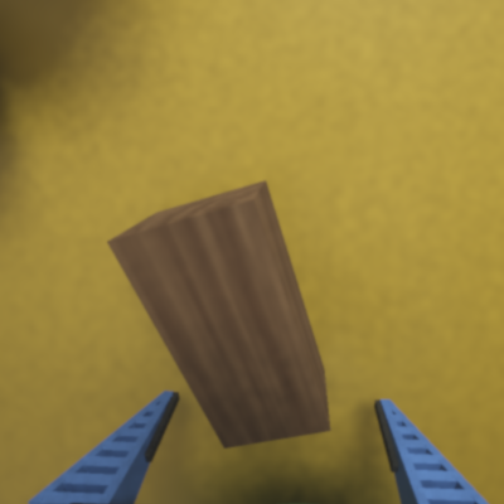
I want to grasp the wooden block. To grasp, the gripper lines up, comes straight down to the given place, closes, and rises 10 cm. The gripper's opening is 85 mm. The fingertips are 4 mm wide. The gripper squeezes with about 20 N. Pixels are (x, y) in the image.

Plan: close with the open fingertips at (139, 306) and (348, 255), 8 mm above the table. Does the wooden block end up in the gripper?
Yes
